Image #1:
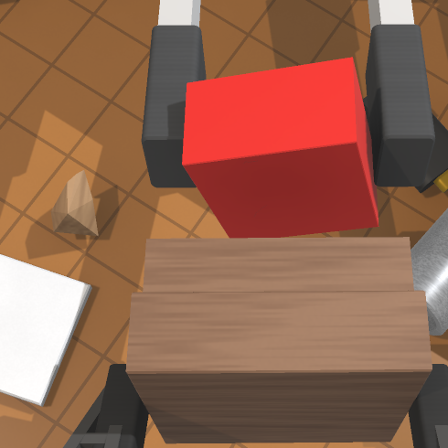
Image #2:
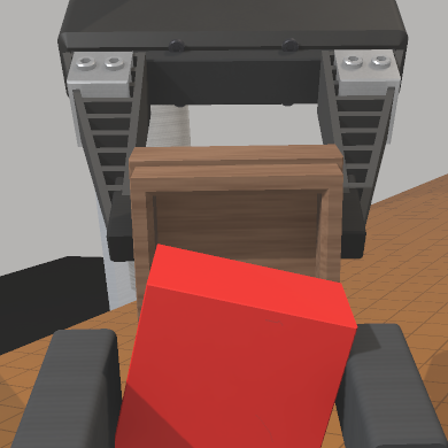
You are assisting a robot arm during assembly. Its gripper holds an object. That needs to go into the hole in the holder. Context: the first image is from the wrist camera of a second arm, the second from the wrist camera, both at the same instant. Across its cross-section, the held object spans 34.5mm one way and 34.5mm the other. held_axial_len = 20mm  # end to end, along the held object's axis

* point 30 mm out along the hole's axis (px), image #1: (276, 159)
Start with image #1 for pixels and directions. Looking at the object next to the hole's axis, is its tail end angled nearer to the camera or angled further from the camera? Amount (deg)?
0°
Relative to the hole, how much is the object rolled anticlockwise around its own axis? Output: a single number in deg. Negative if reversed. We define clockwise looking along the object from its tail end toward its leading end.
-14
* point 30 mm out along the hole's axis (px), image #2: (241, 336)
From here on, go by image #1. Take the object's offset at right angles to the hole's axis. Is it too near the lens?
No
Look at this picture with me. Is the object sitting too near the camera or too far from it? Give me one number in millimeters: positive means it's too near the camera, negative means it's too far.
-5 mm
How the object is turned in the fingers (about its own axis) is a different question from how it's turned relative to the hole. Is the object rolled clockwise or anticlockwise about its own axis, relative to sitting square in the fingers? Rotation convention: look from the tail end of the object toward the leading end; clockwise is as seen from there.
clockwise
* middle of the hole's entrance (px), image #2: (238, 275)
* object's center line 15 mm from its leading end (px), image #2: (229, 385)
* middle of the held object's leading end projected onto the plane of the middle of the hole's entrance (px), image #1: (288, 301)
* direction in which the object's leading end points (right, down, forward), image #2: [-0.02, -0.32, 0.95]
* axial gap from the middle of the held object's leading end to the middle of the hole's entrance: 24 mm
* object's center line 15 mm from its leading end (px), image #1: (287, 138)
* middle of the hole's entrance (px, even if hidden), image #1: (277, 291)
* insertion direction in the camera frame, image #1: [0.01, 0.91, -0.41]
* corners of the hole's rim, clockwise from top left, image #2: (152, 197), (322, 195), (318, 348), (159, 351)
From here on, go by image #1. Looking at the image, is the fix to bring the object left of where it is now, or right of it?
The fix is to bring it left.
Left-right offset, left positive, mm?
-2 mm
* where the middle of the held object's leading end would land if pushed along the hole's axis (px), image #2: (228, 298)
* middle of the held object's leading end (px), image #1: (287, 198)
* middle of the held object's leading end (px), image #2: (229, 346)
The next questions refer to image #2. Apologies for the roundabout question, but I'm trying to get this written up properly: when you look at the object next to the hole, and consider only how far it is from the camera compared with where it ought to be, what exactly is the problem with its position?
It's too far from the camera
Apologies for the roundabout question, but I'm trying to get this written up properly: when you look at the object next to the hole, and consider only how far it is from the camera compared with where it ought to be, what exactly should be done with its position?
Move it closer to the camera
